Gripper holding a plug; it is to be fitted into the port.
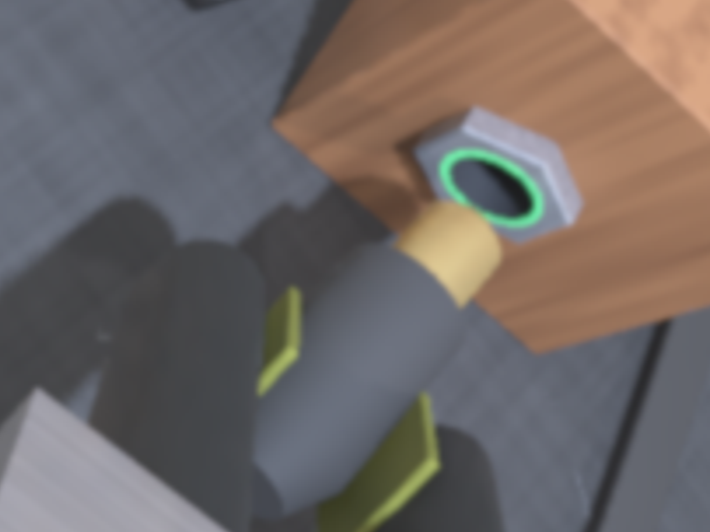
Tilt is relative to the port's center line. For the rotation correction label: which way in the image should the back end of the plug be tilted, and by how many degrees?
Right, 11°
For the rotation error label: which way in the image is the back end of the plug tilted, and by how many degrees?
Left, 11°
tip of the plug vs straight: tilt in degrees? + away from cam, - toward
+4°
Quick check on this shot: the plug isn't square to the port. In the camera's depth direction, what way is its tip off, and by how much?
Away from the camera, 4°
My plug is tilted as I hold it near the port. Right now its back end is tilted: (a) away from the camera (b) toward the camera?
b
